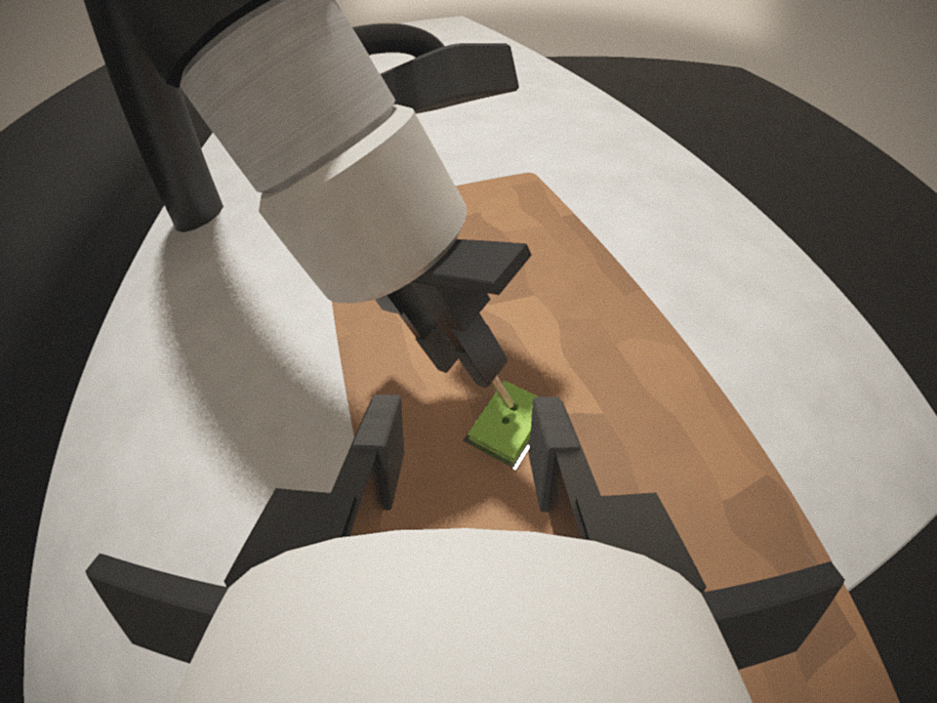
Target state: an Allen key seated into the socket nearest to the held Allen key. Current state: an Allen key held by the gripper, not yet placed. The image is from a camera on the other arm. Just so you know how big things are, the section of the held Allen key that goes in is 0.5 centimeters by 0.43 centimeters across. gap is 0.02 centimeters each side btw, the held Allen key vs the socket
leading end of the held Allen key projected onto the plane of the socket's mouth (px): (511, 411)

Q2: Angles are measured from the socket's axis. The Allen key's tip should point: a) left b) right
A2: a

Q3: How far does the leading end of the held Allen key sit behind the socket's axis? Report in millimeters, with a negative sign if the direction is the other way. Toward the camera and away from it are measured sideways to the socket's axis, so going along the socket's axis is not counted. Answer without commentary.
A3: -2.8

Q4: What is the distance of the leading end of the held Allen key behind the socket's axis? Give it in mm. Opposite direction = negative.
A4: -2.8
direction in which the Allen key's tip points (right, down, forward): [0.43, 0.65, 0.63]

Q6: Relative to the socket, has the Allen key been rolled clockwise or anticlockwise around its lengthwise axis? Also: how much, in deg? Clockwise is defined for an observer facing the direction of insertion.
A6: Hard to tell from this view: somewhere between 15° clockwise and 16° anticlockwise. A closer look or another angle would help.
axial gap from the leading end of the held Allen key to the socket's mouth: 8.2 mm
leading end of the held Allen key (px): (510, 405)

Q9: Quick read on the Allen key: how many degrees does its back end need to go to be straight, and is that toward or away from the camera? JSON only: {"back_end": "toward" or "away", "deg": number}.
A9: {"back_end": "toward", "deg": 11}

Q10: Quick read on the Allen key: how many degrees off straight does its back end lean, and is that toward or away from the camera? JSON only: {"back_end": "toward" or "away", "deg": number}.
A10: {"back_end": "away", "deg": 11}
